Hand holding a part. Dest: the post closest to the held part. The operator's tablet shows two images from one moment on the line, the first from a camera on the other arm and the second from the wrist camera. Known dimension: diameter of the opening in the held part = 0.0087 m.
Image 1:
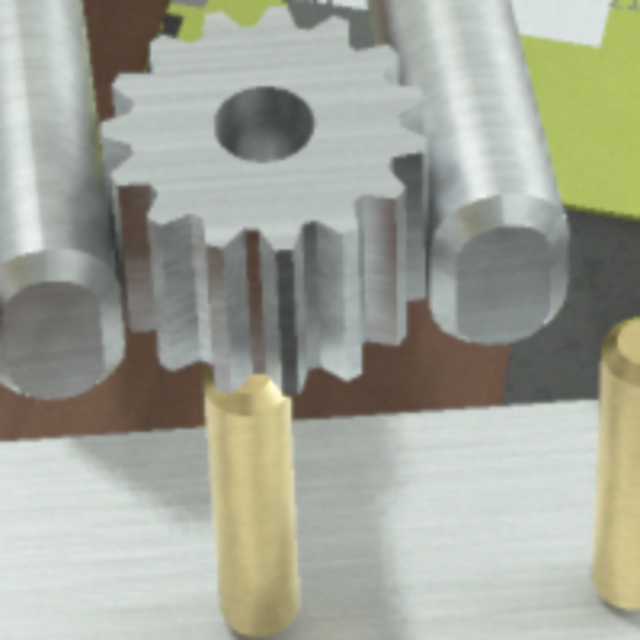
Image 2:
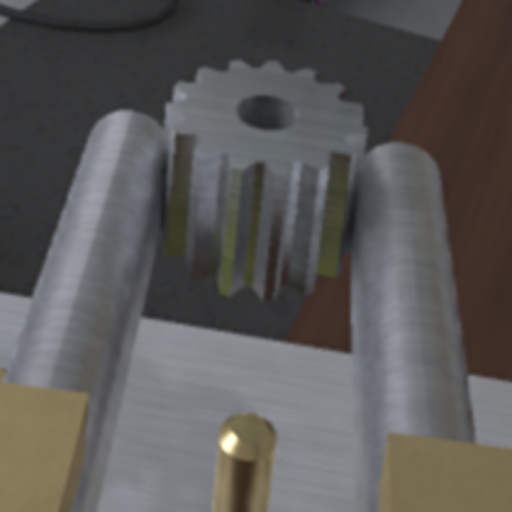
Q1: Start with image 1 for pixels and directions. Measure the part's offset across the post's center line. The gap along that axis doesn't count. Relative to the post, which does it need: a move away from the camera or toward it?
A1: away
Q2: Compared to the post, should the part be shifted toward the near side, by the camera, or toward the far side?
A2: Toward the far side, 9.1 mm.
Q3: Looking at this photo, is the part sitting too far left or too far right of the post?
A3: It's sitting too far right.
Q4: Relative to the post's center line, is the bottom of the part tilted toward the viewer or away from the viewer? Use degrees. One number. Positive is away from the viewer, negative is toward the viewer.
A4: 0
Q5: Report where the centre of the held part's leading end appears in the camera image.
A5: (271,270)
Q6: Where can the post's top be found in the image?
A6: (245,371)
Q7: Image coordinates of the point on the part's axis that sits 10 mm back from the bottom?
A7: (267,196)
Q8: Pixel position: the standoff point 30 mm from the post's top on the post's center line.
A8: (233,162)
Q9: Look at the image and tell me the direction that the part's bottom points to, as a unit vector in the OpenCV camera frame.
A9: [0.05, 0.75, 0.66]
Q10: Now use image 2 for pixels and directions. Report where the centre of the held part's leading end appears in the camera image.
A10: (254,230)
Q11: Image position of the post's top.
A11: (249,427)
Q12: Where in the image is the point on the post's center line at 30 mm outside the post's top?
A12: (268,250)
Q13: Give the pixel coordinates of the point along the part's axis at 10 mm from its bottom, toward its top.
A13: (260,170)
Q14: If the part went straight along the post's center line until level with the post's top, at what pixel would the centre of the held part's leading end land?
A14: (240,375)
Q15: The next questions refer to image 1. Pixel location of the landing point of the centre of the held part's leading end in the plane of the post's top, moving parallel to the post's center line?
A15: (280,446)
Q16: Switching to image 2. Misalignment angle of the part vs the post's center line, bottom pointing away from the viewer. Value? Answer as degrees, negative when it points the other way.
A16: 0
